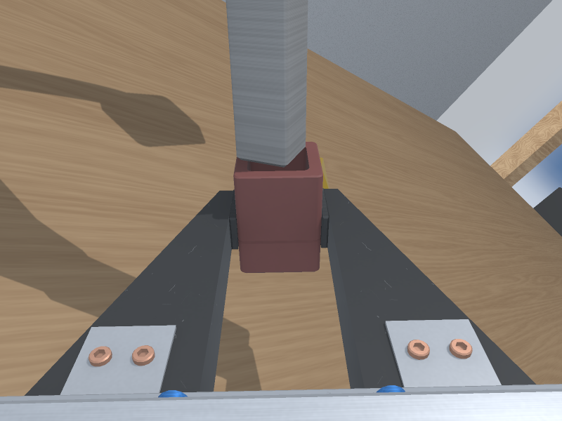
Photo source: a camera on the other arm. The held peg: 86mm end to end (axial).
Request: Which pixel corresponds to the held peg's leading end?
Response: (271, 154)
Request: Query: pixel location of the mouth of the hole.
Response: (278, 157)
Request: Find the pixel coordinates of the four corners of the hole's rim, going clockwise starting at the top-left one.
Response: (249, 146), (306, 145), (309, 170), (246, 171)
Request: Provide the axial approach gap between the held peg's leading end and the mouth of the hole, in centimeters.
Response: 0.01 cm
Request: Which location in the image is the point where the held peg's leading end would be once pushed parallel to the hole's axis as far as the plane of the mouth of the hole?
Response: (271, 154)
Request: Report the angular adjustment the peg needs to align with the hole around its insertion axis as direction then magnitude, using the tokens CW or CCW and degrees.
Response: CCW 24.2
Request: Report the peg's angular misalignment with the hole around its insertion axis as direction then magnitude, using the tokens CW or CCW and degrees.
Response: CW 24.2
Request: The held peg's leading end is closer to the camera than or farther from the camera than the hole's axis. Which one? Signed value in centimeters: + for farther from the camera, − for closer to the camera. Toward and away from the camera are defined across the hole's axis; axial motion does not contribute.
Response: 0.23
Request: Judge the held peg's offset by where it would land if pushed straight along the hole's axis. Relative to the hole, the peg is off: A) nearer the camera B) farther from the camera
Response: B
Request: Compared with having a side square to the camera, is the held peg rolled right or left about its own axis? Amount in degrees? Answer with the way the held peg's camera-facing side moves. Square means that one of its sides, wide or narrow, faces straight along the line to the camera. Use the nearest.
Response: Left, 25.0°
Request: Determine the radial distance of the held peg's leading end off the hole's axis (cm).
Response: 0.29 cm
